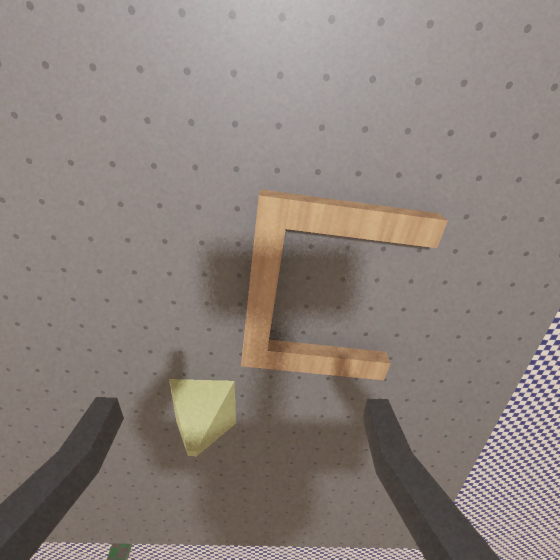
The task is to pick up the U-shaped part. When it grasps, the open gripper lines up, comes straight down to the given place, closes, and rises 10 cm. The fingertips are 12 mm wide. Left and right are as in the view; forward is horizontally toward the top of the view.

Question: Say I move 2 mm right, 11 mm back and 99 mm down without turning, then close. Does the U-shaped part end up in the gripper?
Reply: Yes.

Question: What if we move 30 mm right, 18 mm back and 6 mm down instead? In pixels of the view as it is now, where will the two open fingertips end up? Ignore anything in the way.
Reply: [207, 426] and [427, 427]

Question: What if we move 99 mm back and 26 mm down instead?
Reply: [177, 486] and [334, 486]

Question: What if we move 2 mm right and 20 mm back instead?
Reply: [138, 442] and [364, 443]

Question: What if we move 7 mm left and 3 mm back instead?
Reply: [102, 413] and [344, 414]
